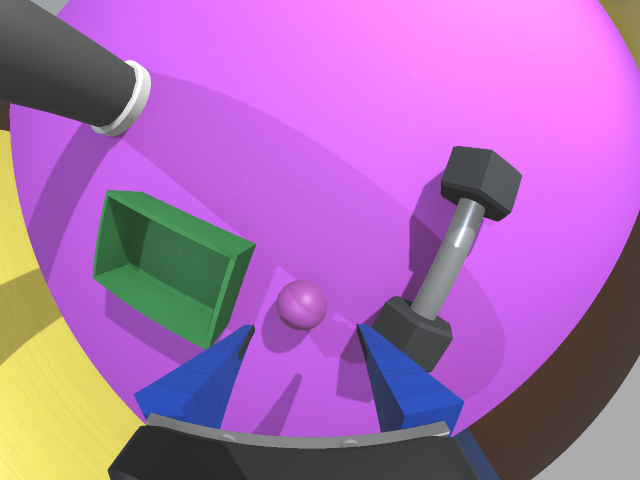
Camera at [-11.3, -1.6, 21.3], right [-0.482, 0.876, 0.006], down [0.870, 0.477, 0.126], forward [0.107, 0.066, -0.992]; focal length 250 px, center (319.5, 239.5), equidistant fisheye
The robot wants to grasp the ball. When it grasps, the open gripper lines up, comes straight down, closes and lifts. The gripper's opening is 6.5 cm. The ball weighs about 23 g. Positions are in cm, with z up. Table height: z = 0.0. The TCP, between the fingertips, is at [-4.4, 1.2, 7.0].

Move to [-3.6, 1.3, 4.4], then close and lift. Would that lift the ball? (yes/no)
no

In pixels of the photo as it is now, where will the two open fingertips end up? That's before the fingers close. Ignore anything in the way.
[259, 320] and [346, 320]

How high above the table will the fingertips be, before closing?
4.4 cm
